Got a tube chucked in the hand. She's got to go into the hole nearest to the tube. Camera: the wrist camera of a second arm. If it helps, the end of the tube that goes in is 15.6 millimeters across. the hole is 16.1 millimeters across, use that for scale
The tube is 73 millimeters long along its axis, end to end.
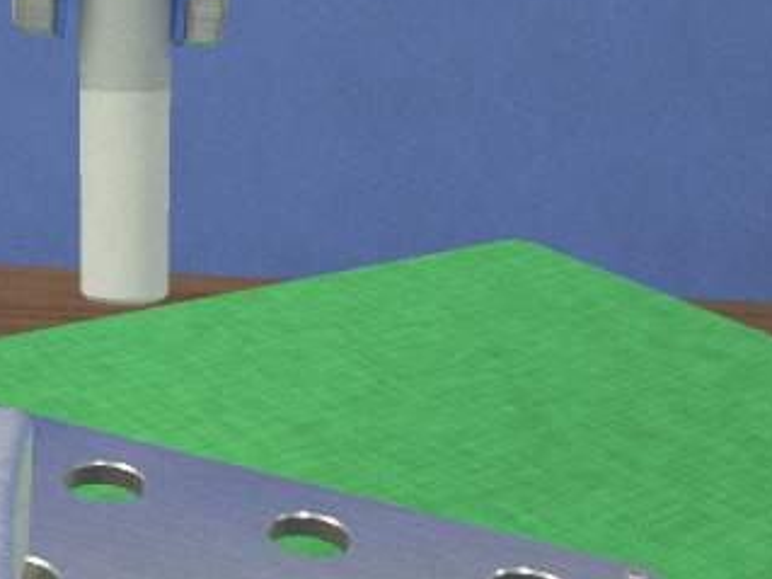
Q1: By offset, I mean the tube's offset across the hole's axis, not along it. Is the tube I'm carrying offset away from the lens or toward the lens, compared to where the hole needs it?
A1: It's offset toward the lens.

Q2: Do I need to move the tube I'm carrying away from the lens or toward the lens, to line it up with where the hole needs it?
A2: I need to move it away from the lens.

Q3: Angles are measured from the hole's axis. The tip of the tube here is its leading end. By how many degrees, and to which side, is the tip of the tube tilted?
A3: 5° to the right

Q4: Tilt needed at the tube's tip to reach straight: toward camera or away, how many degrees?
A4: Away, 9°
